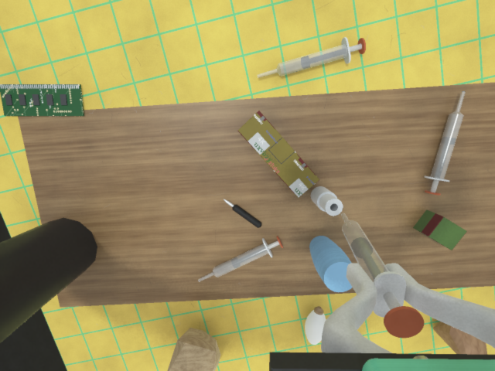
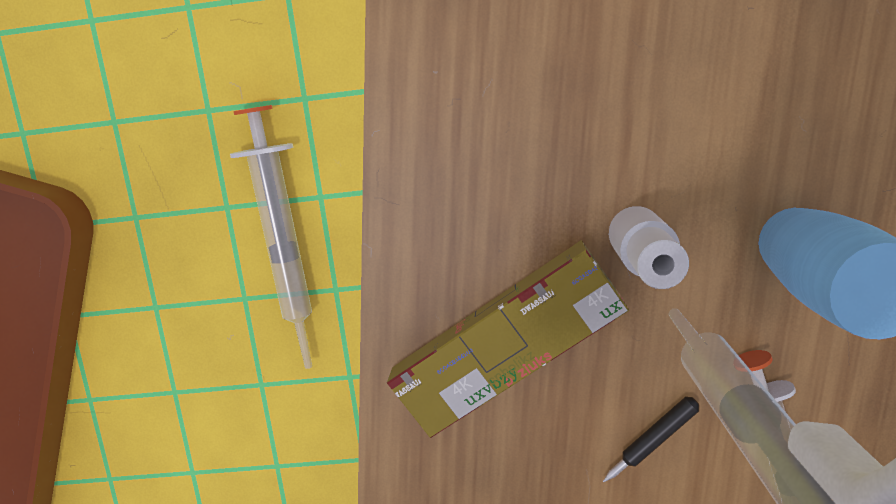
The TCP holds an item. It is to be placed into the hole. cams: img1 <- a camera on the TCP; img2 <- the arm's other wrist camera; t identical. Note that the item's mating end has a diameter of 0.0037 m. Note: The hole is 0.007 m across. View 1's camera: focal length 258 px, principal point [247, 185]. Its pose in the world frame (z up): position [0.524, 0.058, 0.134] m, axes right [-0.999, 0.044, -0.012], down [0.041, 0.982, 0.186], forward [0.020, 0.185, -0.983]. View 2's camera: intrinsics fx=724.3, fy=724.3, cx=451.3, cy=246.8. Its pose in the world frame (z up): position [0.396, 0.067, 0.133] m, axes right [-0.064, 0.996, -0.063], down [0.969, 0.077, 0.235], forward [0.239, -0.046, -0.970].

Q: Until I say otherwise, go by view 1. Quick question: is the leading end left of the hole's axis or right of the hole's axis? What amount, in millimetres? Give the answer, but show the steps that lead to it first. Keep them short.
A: Leading end at [343, 214], hole at [334, 207]
Gap along the axis ≈ 35.3 mm
Pushed straight in, it lands at [329, 203]
Its miss has a component of 5.1 px left
Scale that way ≈ 1.12 px/mm
Offset = 5.1 / 1.12 = 4.6 mm
So: Left, 4.6 mm
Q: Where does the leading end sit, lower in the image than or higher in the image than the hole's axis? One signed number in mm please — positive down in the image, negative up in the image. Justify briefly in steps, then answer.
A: Leading end at [343, 214], hole at [334, 207]
Gap along the axis ≈ 35.3 mm
Pushed straight in, it lands at [329, 203]
Its miss has a component of 4.4 px up in the image
Scale that way ≈ 1.08 px/mm
Offset = 4.4 / 1.08 = 4.1 mm
So: -4.1
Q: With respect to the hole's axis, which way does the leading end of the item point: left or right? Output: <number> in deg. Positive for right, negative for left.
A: 6
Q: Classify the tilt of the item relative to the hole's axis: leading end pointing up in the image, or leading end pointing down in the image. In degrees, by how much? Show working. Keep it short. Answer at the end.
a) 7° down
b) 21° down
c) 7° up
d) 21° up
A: Leading end at [343, 214]
50 mm back along its center line: [362, 250]
If it were straight, that would be at [374, 240]
The difference has a component of 9.8 px down in the image
At about 1.65 px/mm, that's 9.8 / 1.65 = 5.9 mm
Its back end leans asin(5.9 / 50) = 7° that way, so its leading end points up in the image
So: c
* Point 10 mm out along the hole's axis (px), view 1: [337, 210]
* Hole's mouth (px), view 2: [663, 265]
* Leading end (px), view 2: [674, 313]
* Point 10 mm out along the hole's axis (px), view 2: [670, 273]
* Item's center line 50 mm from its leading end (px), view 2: [754, 420]
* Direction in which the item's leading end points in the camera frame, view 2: [-0.04, -0.35, 0.93]
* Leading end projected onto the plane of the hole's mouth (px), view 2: [647, 277]
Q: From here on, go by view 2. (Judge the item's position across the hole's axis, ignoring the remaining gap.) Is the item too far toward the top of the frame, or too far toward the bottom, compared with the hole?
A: Too far toward the bottom
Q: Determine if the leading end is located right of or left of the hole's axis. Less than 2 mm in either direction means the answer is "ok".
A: Left
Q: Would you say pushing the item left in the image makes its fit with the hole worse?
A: Yes
